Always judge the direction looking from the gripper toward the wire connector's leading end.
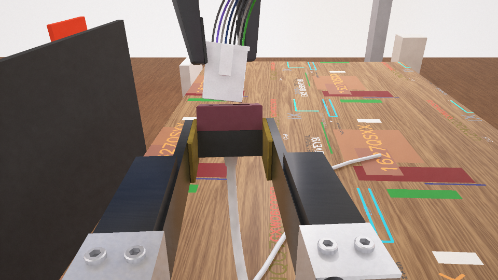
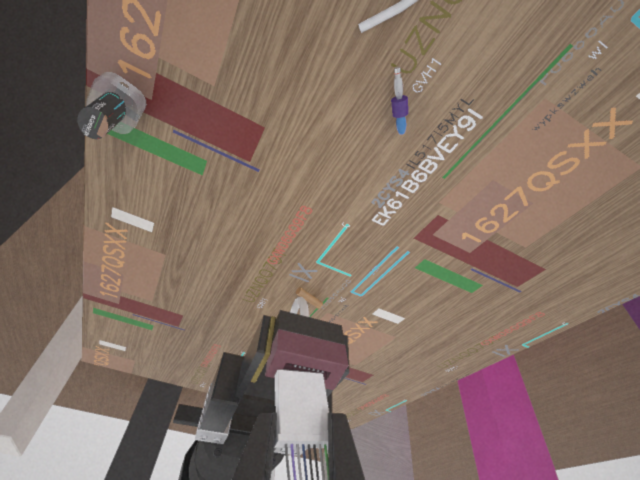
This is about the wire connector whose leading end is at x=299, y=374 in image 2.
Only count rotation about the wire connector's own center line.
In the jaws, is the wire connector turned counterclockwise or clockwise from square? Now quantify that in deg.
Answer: Clockwise, 20 deg
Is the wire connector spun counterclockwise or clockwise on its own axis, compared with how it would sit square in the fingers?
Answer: Clockwise
